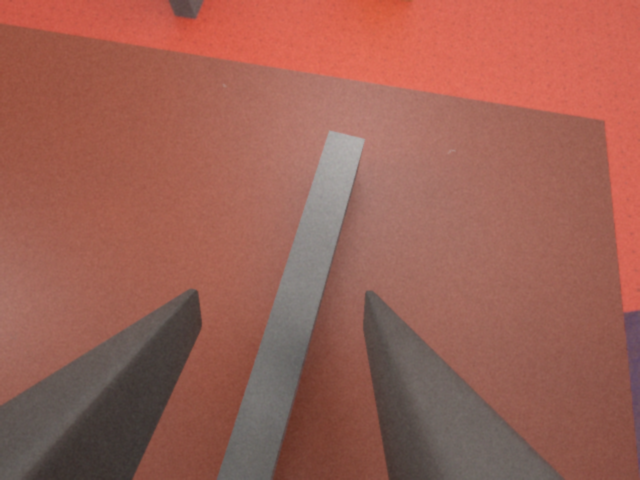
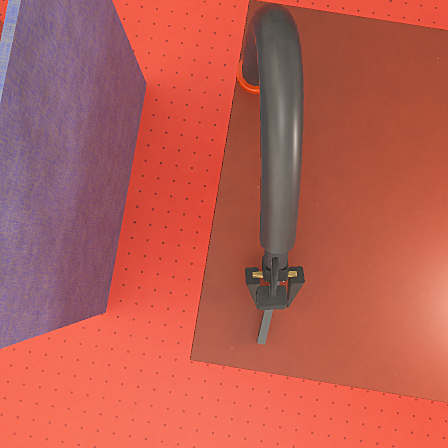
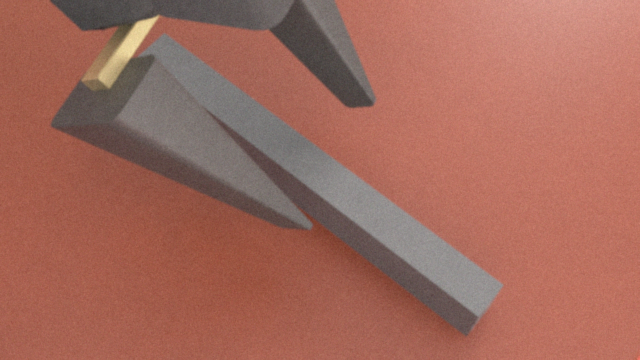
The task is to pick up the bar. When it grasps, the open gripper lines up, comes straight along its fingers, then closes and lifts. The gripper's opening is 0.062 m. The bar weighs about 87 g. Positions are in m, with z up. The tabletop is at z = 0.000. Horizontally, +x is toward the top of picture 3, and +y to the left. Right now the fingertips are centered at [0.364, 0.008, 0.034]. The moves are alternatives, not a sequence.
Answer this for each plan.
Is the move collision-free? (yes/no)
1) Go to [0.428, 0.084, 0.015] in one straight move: yes
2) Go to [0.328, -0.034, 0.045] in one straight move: yes
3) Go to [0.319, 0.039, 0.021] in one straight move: no
